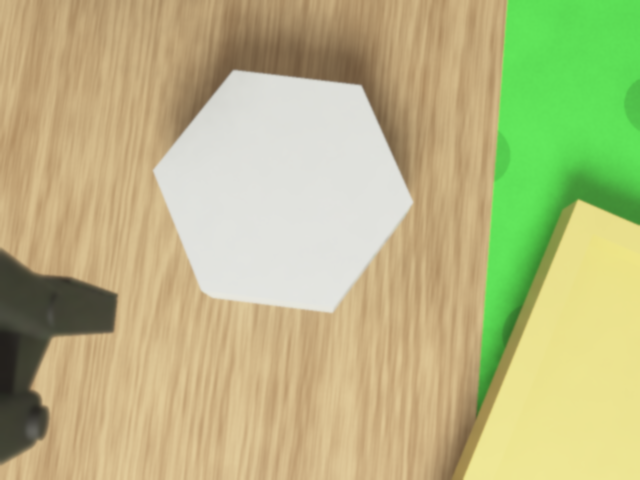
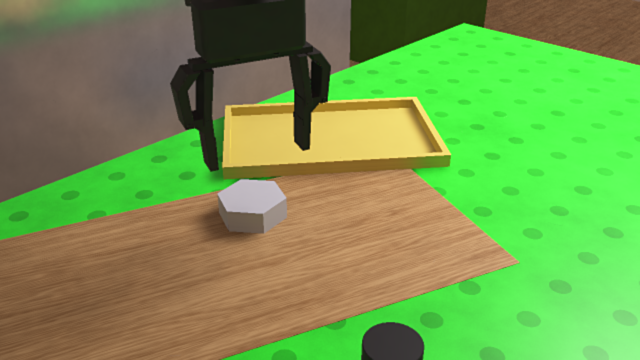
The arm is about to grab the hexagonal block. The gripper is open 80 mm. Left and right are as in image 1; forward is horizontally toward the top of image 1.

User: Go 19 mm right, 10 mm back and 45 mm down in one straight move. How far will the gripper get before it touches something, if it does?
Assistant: All the way
